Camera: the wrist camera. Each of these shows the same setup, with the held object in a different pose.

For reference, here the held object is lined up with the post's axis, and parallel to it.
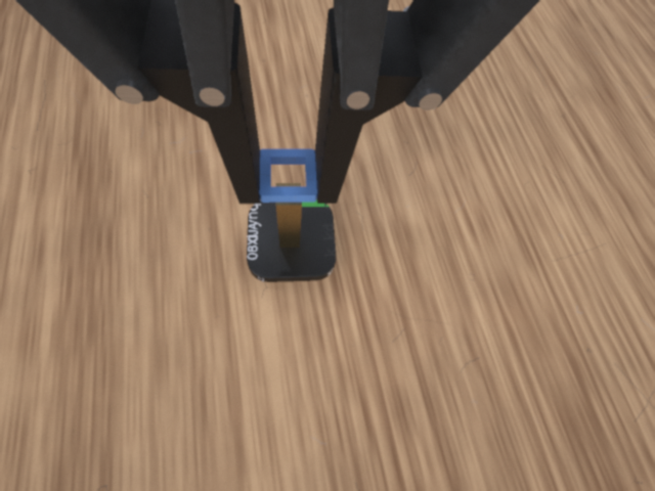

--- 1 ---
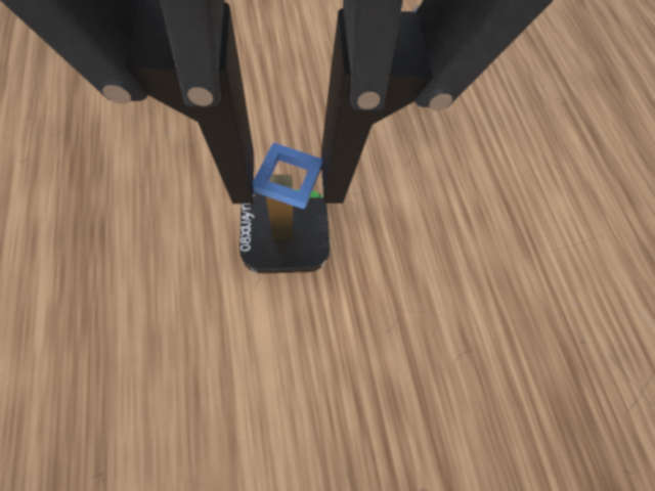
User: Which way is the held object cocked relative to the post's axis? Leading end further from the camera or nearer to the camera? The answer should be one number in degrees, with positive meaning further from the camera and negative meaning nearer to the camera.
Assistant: -1.9

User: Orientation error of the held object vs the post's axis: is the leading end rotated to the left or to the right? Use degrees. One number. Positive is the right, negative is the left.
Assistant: -0.6

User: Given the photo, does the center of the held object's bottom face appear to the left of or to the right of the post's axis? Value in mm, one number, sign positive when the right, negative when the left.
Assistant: +3.4

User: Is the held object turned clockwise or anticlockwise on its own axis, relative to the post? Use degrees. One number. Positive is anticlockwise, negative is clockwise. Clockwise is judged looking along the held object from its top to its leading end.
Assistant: -22.3

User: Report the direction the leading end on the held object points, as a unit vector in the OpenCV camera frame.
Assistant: [-0.09, 0.39, 0.92]

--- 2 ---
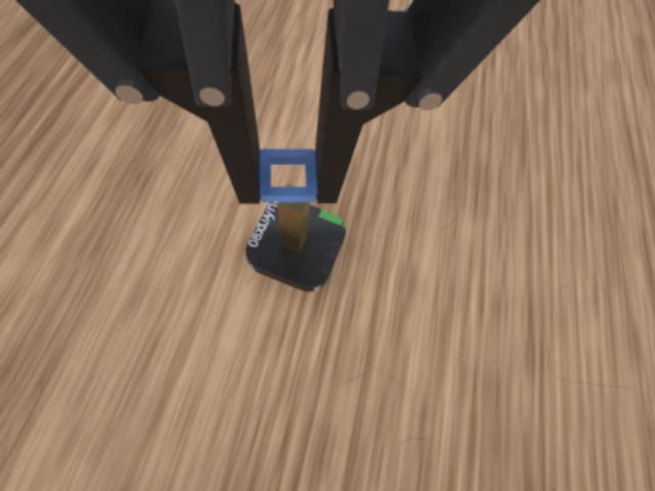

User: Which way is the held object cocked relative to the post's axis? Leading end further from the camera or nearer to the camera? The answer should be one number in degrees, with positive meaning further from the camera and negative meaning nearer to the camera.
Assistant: +0.3

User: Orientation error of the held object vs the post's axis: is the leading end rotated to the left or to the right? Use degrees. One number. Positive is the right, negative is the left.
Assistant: -0.2

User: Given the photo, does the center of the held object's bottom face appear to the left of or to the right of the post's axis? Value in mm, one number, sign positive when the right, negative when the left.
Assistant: -2.1

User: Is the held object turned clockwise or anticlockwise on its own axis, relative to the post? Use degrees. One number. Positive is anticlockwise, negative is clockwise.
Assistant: +24.7

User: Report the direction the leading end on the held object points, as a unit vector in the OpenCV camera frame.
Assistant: [-0.09, 0.38, 0.92]

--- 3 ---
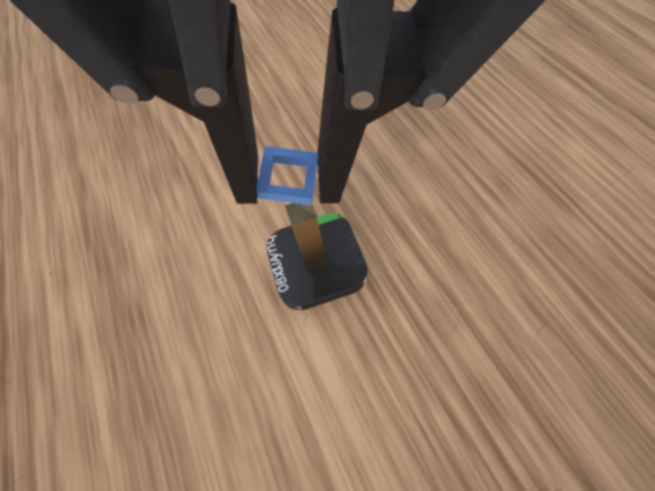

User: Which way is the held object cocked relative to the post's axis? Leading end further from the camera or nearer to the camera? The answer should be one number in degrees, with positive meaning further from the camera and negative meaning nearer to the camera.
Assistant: +7.1

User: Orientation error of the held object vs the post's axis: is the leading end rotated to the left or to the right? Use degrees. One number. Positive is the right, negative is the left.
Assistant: -8.5

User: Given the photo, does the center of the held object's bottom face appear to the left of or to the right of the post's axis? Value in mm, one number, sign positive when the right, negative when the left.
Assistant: -1.0

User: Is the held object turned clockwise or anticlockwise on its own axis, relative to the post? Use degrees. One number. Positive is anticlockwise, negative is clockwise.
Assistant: -23.0

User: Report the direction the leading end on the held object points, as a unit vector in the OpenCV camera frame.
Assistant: [-0.09, 0.39, 0.92]

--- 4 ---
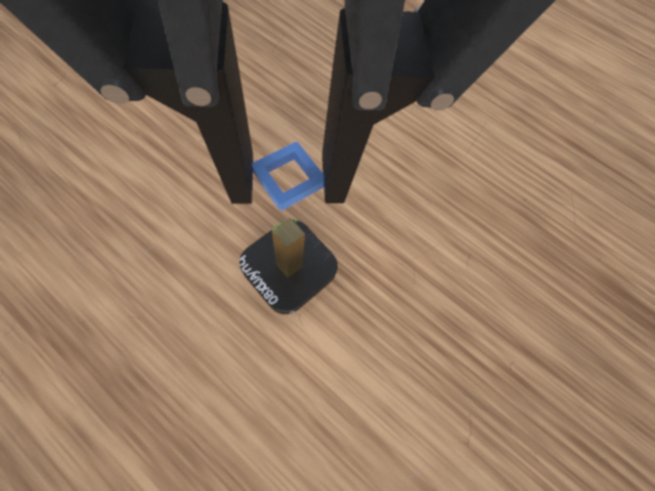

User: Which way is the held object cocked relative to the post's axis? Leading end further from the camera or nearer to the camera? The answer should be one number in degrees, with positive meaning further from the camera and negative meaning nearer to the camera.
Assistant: 0.0

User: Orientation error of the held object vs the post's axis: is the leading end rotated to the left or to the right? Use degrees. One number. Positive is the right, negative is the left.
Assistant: 0.0

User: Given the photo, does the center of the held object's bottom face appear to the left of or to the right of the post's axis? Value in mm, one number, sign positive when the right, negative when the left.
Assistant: +0.7

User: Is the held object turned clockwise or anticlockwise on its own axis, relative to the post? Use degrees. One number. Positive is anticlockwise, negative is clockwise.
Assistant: -6.9

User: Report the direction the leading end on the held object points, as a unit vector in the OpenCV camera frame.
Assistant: [-0.09, 0.39, 0.92]

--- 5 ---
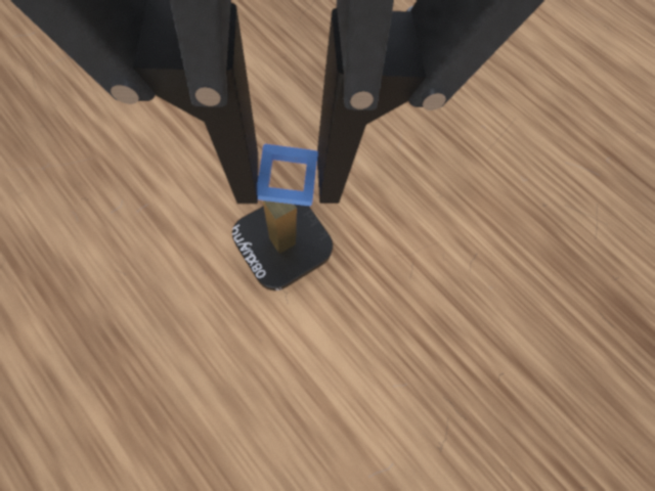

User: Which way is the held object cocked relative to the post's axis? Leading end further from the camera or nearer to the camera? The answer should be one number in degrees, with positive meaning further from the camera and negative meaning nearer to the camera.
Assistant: +7.7

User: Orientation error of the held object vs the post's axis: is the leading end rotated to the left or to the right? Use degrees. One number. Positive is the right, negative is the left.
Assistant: +0.6

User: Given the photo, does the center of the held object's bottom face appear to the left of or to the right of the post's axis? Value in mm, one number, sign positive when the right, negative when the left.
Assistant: +3.4

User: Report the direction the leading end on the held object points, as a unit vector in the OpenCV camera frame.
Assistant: [-0.09, 0.21, 0.97]

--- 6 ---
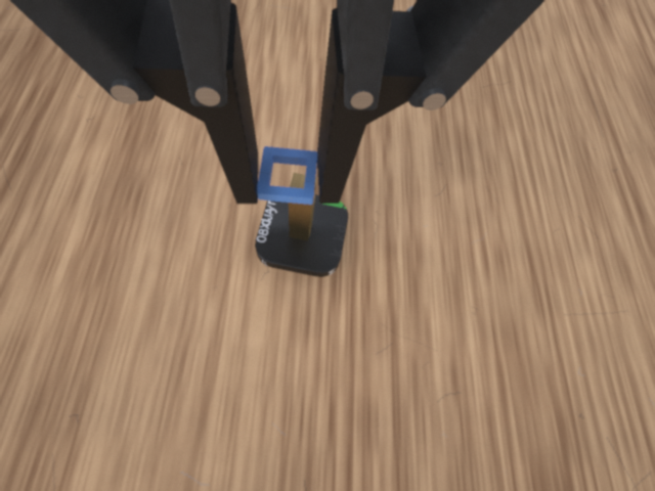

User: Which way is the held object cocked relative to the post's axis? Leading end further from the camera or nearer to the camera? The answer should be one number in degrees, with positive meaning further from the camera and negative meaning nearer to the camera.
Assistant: +1.3

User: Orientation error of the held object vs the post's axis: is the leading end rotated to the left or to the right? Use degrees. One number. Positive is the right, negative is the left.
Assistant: +1.6

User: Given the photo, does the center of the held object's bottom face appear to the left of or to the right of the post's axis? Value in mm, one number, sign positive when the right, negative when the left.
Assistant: -5.1

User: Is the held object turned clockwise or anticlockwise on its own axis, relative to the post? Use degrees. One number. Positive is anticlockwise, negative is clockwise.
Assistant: +6.7

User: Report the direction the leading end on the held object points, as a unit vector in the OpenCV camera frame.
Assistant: [-0.06, 0.37, 0.93]

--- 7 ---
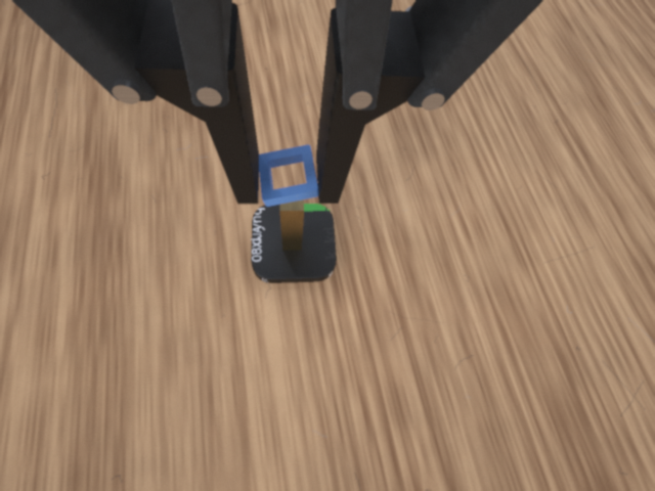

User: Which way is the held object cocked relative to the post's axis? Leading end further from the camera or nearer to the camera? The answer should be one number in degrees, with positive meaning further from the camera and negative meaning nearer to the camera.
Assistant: +0.4

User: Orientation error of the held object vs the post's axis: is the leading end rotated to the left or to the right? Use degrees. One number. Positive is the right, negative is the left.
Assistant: +11.0

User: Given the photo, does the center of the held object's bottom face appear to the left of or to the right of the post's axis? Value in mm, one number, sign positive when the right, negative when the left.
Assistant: -0.7

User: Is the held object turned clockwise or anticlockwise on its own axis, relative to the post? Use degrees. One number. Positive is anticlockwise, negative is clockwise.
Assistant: +5.7

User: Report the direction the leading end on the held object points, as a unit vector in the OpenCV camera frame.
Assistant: [0.10, 0.37, 0.92]
